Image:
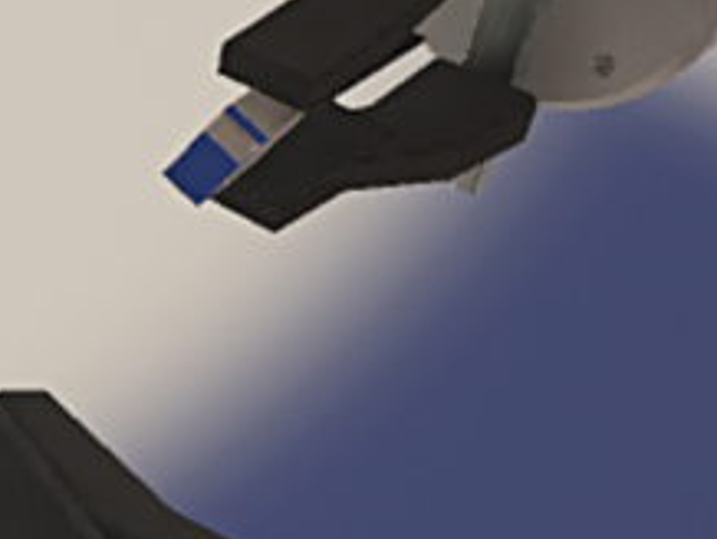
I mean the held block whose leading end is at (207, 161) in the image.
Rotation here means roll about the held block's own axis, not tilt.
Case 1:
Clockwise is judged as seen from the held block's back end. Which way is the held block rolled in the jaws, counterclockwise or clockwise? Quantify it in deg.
25 degrees counterclockwise
